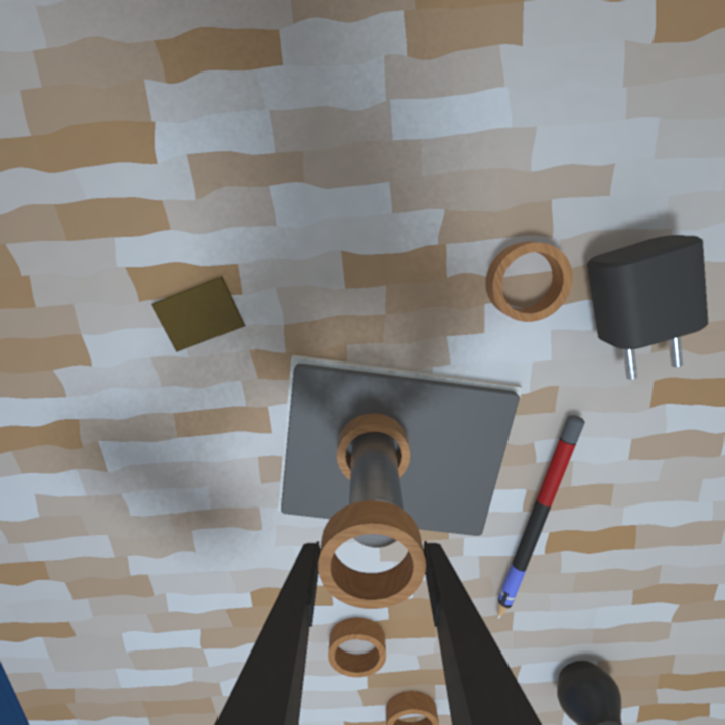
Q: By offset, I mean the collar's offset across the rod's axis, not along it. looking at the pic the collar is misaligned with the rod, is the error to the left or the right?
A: to the left

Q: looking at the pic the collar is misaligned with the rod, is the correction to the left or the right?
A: to the right

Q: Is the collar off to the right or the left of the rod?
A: It's off to the left.
